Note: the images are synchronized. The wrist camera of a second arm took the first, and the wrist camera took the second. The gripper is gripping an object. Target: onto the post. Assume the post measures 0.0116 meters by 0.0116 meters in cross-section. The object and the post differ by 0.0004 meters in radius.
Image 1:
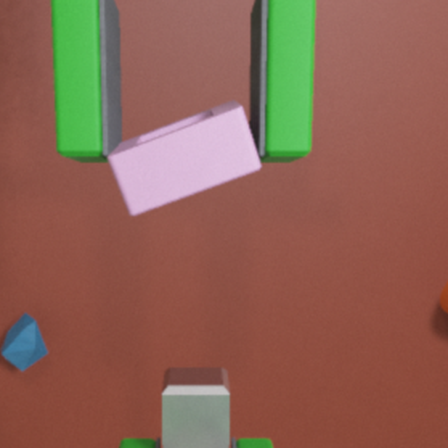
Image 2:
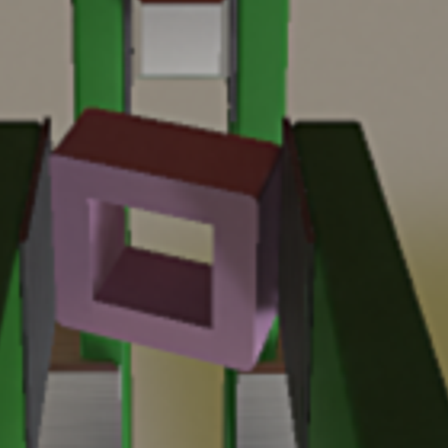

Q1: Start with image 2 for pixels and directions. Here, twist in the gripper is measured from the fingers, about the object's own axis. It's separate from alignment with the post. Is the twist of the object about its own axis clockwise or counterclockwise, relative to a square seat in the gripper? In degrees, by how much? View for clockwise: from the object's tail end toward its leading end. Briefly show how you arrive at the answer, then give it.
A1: Across its leading end, its midline runs from [87, 188] to [282, 230]
Square in the fingers, that would run from [87, 187] to [282, 231]
So it's rolled about 1° counterclockwise
So: counterclockwise, 1°
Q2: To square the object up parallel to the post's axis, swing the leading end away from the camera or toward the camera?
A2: away
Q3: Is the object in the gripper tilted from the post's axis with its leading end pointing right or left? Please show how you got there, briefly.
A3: Leading end at [182, 208]
10 mm back along its center line: [147, 270]
If it were straight, that would be at [183, 269]
The difference has a component of 36.3 px left
At about 10.68 px/mm, that's 36.3 / 10.68 = 3.4 mm
Its tail end leans asin(3.4 / 10) = 20° that way, so its leading end points right
So: right
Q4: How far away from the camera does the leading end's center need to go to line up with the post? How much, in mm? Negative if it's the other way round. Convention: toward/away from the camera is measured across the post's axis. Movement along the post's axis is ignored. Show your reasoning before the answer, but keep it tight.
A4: Image 2: leading end at [182, 208], post at [181, 40]
Image 1: leading end at [194, 182], post at [195, 376]
Let g be the gap along the axis, d the offset away from image 2's camera, and s the offset to the right in image 2
s ≈ -0.2 mm
In image 2 it looks 16.8 mm out along the axis: 0.46 g + 0.89 d = 16.8
In image 1 it looks 30.7 mm out along the axis: 0.94 g - 0.35 d + 0.01 s = 30.7
Solving: g = 33.3 mm, d = 1.7 mm
So: -1.7
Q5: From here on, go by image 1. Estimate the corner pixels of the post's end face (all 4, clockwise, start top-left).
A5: [170, 367], [221, 367], [223, 386], [168, 386]
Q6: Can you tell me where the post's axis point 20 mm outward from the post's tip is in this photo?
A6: [195, 264]
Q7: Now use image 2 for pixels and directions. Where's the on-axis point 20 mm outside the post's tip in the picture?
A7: [183, 125]
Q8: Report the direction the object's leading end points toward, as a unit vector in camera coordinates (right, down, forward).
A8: [0.35, -0.42, 0.84]
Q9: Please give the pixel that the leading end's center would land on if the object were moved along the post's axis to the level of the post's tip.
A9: [179, 52]
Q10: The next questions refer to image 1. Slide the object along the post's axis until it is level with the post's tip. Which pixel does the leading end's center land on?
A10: [194, 379]
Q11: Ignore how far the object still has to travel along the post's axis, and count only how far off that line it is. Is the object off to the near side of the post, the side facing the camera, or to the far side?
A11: near
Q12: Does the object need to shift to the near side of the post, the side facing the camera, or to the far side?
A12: far
